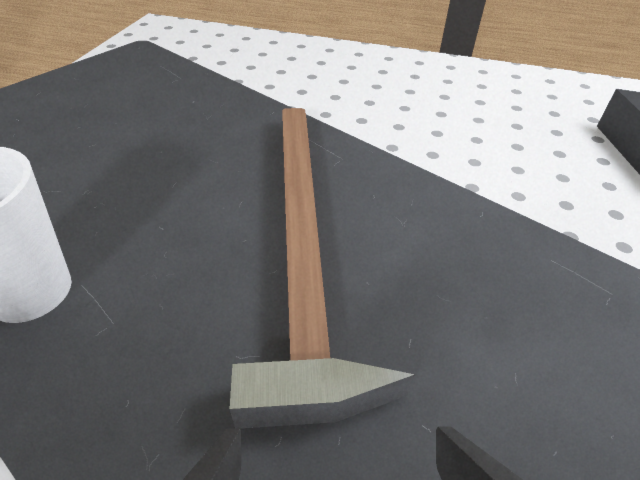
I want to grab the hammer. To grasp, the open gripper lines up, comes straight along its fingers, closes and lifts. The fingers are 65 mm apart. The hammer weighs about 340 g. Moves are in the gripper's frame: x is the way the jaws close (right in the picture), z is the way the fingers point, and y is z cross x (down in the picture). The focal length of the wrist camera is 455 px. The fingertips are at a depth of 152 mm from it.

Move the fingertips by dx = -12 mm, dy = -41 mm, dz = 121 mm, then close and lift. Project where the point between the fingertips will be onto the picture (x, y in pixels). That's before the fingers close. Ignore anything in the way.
(305, 284)

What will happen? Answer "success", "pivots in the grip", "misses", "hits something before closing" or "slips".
success
